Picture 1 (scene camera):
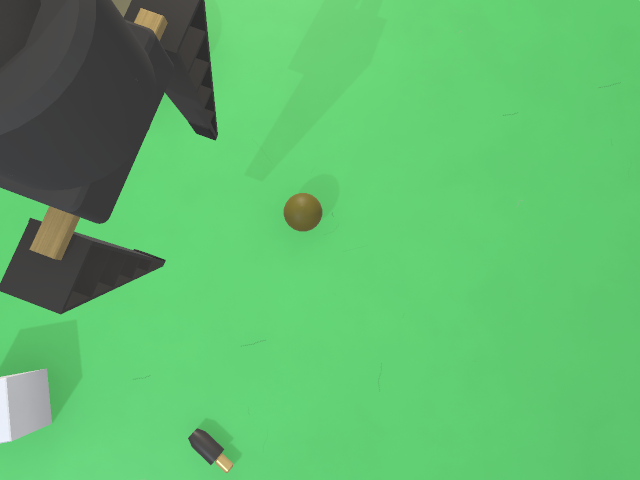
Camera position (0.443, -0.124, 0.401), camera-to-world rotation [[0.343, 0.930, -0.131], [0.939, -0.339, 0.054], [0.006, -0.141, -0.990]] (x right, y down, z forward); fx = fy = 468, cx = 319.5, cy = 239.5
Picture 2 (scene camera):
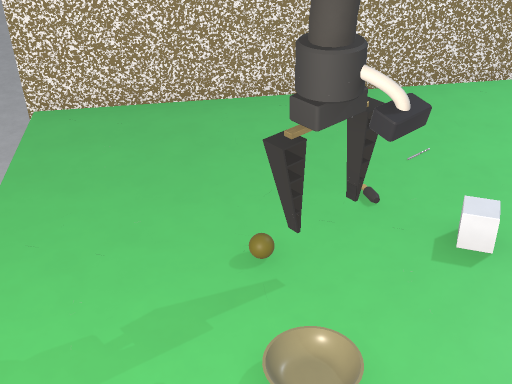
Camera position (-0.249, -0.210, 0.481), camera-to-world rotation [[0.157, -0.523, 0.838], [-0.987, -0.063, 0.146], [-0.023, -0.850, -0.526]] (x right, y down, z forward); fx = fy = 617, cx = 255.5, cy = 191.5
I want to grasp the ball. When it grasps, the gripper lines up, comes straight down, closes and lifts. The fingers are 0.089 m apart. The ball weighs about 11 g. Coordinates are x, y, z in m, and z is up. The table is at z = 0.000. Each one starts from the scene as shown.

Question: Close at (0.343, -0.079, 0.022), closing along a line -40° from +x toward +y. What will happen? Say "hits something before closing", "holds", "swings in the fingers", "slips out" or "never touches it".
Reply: hits something before closing

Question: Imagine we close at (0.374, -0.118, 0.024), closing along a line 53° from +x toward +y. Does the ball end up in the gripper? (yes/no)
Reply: no

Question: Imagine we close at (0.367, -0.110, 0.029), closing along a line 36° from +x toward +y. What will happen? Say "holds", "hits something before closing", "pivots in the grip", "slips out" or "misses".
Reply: slips out

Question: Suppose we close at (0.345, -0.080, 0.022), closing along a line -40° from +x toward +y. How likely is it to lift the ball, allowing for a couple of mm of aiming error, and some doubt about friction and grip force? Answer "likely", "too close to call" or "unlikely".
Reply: unlikely

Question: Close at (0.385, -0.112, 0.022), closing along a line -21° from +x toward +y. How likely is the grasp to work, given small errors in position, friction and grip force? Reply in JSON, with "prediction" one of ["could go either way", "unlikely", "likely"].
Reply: {"prediction": "could go either way"}

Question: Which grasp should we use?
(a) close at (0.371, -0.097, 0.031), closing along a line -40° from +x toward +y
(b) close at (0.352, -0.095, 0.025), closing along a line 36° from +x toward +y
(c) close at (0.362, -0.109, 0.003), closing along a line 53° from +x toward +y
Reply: (c)
